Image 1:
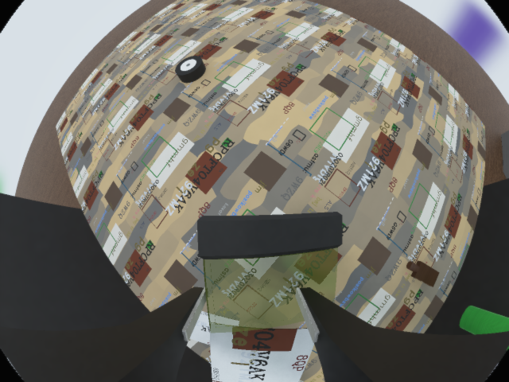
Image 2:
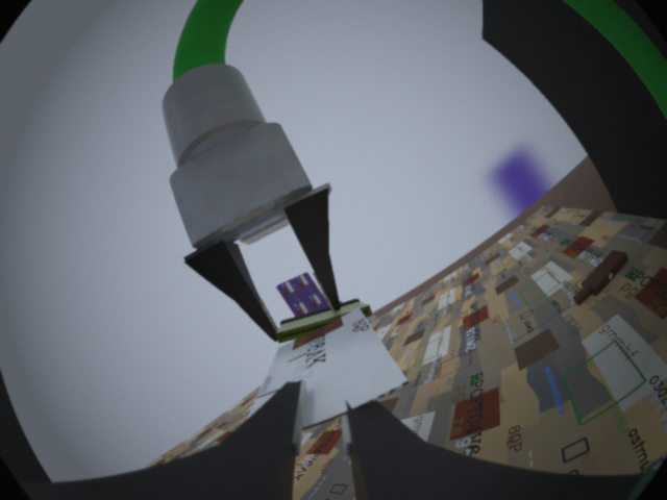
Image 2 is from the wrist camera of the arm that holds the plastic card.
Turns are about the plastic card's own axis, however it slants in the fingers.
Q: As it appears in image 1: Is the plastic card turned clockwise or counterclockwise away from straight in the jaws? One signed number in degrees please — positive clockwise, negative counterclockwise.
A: 27.0
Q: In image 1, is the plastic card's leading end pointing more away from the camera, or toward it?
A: Toward
